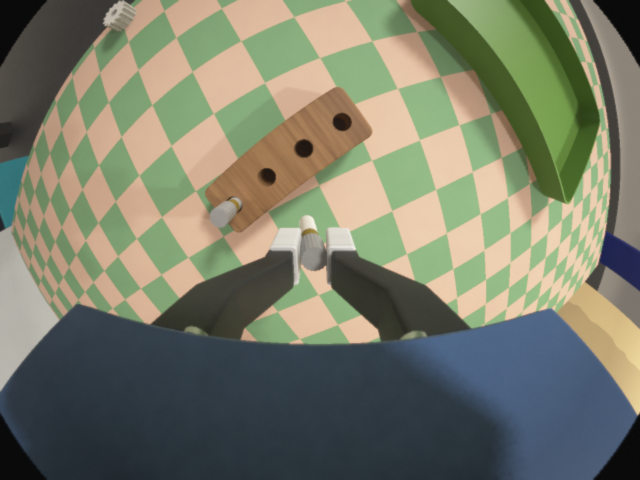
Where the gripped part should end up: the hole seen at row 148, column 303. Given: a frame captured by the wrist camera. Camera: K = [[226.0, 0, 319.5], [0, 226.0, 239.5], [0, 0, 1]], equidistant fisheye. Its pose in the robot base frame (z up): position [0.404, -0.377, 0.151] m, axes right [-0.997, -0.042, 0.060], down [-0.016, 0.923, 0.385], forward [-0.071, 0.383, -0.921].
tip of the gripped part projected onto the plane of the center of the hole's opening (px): (306, 218)
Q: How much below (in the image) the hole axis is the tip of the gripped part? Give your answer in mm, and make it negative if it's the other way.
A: 40
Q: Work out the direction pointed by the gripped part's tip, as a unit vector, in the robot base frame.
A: [0.06, 0.01, -1.00]
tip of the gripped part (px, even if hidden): (306, 221)
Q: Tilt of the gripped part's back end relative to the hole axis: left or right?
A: right
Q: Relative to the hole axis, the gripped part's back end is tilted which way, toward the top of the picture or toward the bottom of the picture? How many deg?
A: up, 0.2°
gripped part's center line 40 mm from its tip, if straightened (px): (307, 253)
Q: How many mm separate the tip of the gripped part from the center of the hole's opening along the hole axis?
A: Hard to tell when looking along the axis: about 2 to 16 mm. A side view would help.
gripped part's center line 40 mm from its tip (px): (313, 253)
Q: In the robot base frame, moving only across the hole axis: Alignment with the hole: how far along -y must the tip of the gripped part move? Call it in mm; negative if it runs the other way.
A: 40
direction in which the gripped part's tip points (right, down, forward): [-0.12, -0.38, 0.92]
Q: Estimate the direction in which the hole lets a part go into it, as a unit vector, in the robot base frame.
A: [0.00, 0.00, -1.00]
